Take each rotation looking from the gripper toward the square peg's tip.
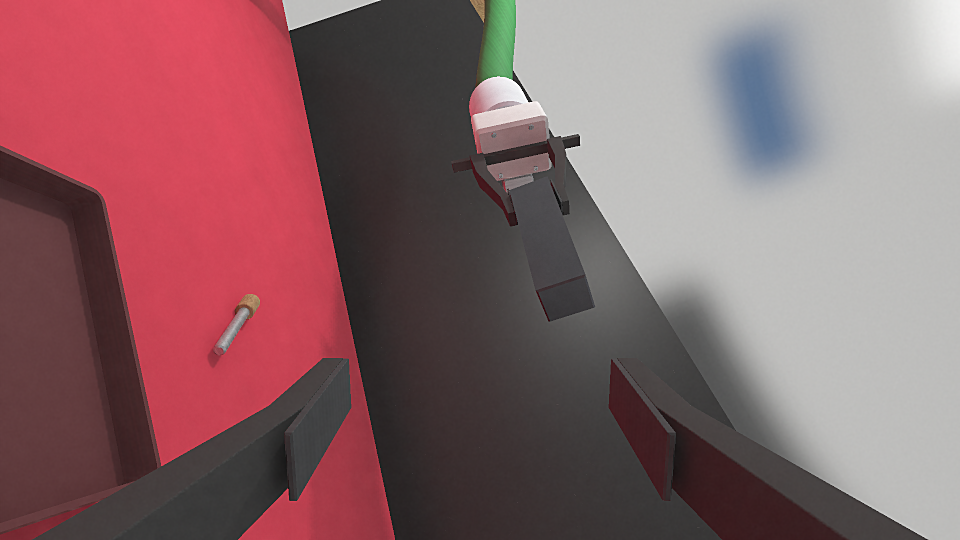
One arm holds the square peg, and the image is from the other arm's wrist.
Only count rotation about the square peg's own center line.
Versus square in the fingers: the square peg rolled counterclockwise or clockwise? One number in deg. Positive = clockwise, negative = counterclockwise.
+11

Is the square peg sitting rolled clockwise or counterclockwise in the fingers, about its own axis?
Clockwise
